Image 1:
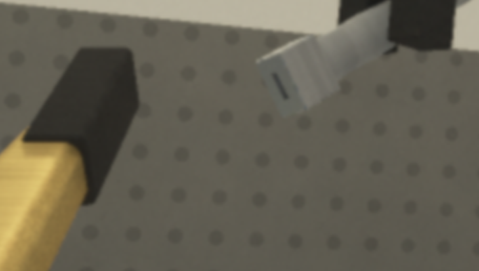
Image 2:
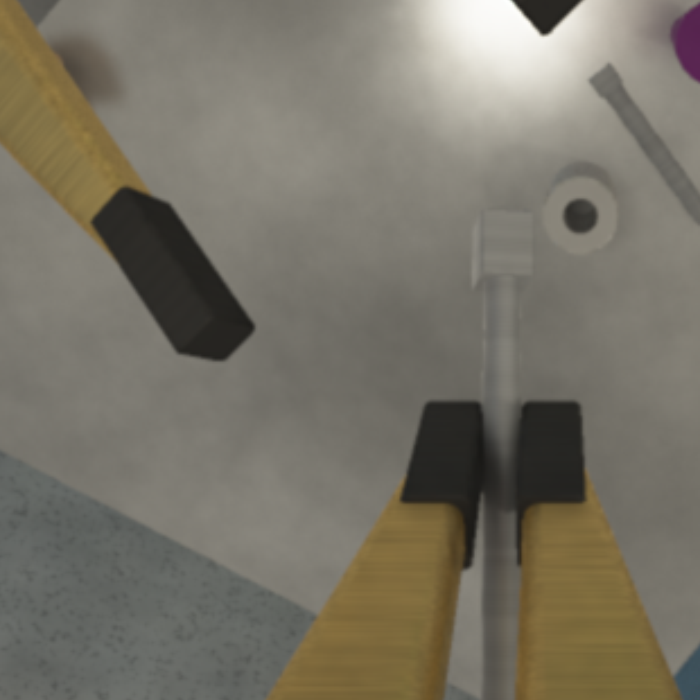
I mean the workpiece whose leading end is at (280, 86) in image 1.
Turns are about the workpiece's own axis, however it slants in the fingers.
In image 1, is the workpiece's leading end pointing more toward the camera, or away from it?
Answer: Toward
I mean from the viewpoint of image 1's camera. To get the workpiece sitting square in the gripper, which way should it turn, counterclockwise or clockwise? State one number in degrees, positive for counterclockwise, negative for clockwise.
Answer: -11
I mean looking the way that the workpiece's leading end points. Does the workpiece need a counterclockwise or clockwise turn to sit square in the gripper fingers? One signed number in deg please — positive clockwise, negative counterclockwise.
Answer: -11
